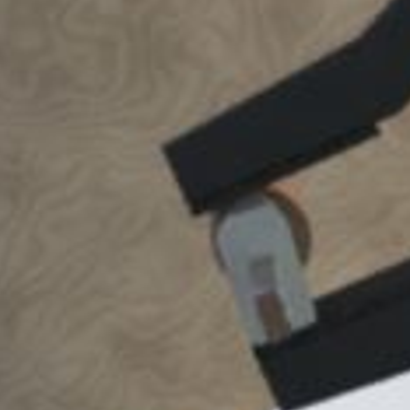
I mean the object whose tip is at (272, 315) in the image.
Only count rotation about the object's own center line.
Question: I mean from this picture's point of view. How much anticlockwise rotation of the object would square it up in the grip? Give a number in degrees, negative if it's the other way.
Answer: +6.8
